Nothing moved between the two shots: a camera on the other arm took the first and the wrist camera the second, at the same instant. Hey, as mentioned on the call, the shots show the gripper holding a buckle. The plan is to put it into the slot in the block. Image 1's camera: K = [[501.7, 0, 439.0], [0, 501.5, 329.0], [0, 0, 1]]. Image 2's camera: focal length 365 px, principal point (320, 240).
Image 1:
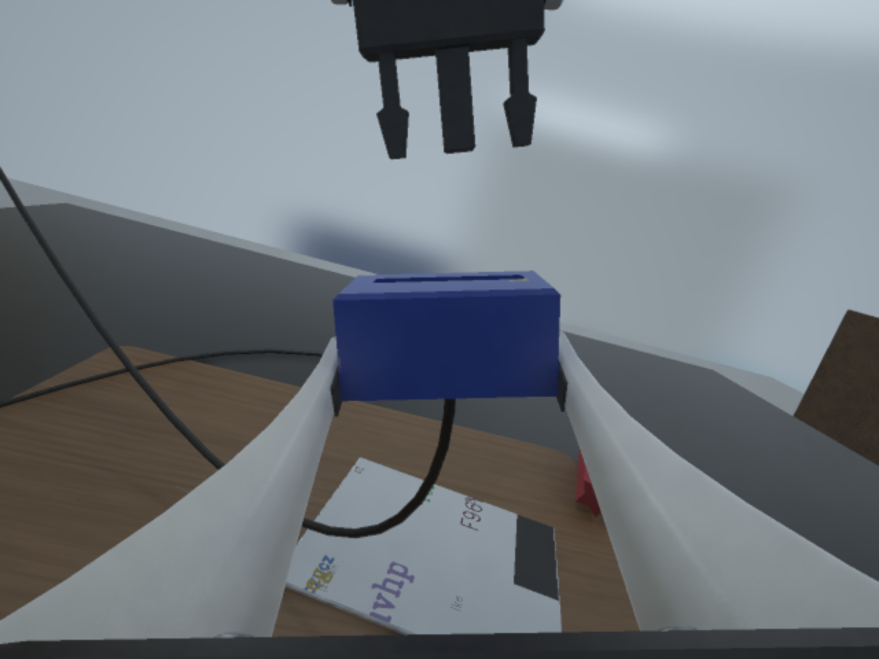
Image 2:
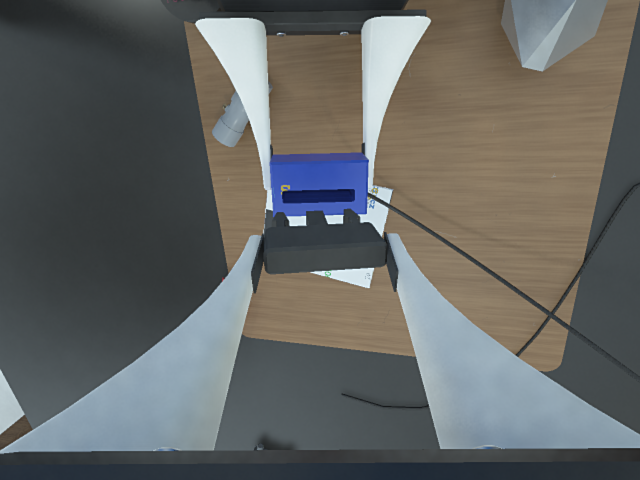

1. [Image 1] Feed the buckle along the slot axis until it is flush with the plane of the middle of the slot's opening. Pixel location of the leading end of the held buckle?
(461, 277)

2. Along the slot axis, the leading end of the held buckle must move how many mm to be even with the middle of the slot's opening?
27.8 mm

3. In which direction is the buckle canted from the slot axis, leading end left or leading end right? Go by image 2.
left

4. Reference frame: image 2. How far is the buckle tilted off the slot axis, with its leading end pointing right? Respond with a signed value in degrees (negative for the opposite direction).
-4

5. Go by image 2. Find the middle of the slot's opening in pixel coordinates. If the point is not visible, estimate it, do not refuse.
(318, 196)

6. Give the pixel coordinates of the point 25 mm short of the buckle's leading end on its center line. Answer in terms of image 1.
(449, 24)

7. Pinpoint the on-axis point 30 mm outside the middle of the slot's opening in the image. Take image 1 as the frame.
(445, 141)

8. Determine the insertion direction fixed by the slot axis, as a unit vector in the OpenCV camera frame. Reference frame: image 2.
[-0.05, -0.38, 0.93]

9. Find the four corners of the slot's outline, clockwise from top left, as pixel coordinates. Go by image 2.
(281, 190), (355, 188), (354, 201), (282, 203)

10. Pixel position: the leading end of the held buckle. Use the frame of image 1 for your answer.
(459, 151)

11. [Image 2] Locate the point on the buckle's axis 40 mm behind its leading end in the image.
(327, 258)

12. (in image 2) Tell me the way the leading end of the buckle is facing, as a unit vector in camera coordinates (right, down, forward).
[-0.11, -0.37, 0.92]

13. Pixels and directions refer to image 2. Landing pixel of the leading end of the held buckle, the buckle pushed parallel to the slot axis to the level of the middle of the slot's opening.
(312, 198)

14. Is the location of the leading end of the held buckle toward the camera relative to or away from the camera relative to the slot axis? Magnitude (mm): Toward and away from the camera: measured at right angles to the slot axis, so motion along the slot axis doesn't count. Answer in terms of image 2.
away, 0.7 mm

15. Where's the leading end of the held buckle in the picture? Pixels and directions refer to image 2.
(314, 217)

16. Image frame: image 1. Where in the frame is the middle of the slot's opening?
(448, 278)

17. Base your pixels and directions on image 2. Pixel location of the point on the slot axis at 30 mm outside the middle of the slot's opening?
(321, 216)

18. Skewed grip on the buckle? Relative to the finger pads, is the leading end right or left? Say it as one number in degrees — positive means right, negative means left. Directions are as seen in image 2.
-7

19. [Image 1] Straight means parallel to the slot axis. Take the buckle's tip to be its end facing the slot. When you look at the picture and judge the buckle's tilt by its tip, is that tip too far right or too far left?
The tip is too far right.

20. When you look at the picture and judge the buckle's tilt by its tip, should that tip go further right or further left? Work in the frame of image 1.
The tip should go further left.
